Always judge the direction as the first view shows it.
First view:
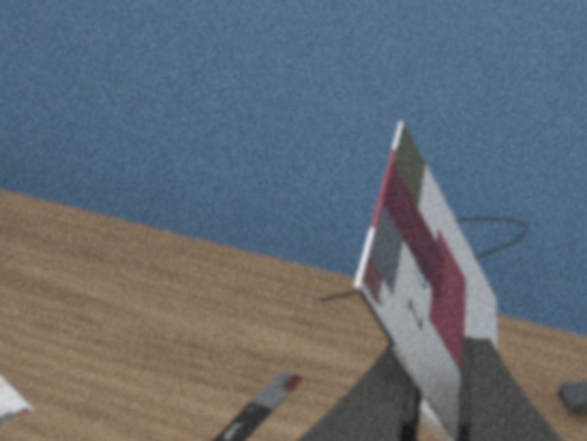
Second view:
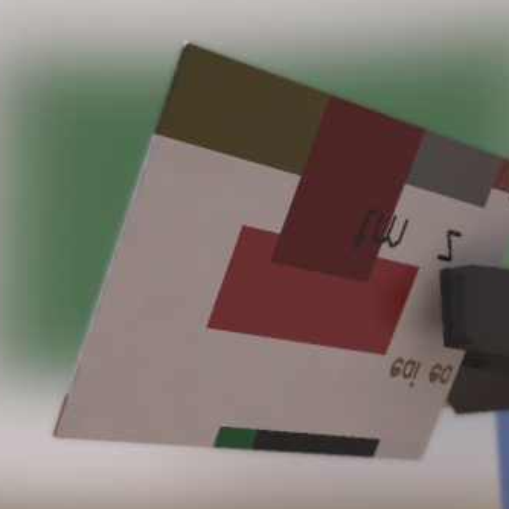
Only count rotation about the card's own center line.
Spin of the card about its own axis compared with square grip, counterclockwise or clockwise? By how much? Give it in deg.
counterclockwise, 28 degrees

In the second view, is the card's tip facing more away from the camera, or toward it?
toward
